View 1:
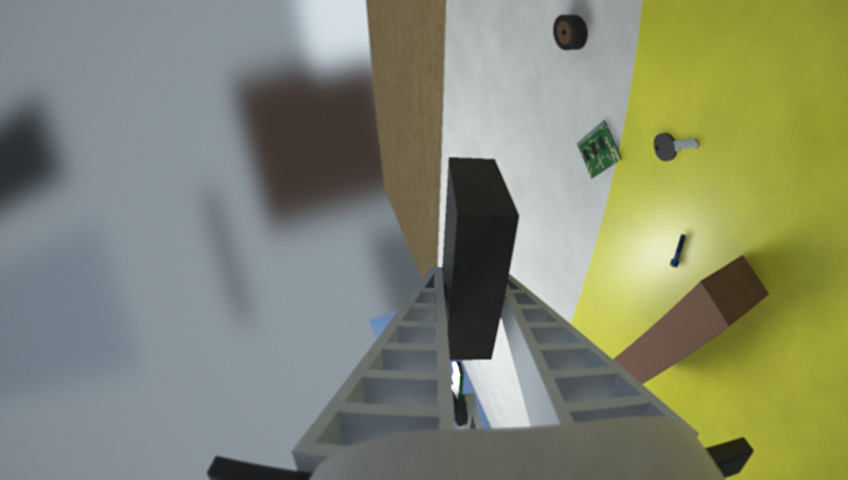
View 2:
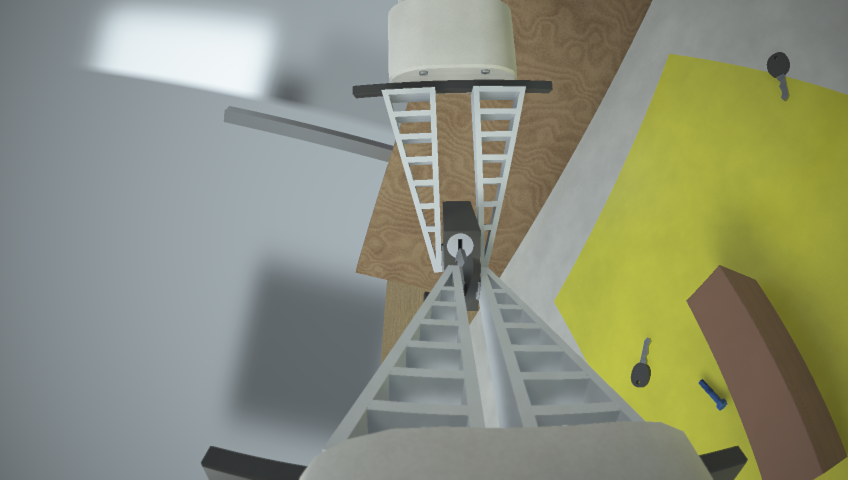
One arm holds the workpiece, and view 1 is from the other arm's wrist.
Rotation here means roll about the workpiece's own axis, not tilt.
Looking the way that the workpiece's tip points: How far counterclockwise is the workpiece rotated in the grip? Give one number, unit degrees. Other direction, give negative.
-14.2
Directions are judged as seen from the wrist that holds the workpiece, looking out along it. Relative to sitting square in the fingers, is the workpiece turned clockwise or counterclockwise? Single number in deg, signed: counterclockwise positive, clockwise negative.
-14.2
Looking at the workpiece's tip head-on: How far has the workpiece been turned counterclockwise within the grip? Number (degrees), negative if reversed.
14.2
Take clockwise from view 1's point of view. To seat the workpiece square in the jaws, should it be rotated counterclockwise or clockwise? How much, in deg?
14.2° clockwise
